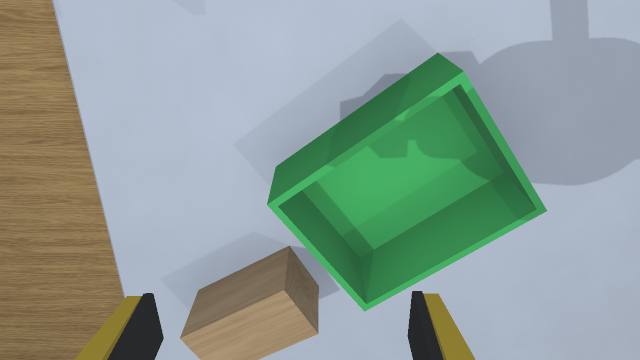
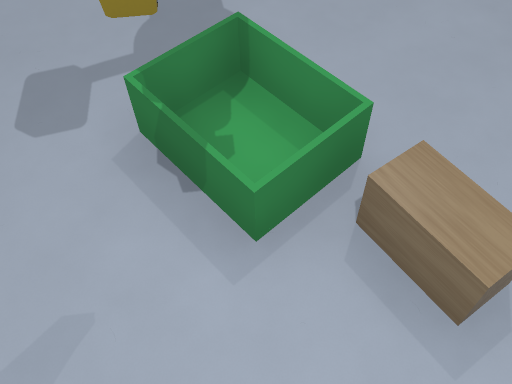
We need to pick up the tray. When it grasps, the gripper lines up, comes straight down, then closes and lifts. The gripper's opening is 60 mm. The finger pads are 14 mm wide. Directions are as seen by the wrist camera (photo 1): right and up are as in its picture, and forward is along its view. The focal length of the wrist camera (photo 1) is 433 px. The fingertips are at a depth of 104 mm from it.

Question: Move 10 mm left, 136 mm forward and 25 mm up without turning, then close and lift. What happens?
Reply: It's held firmly, and lifts cleanly.

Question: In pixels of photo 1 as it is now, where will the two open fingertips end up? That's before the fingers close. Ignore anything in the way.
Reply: (231, 194) and (340, 193)

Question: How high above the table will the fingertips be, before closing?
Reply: 30 mm

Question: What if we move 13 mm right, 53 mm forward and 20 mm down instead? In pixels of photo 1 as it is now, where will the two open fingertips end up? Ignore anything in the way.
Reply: (250, 324) and (416, 322)

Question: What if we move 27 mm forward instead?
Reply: (192, 287) and (390, 285)
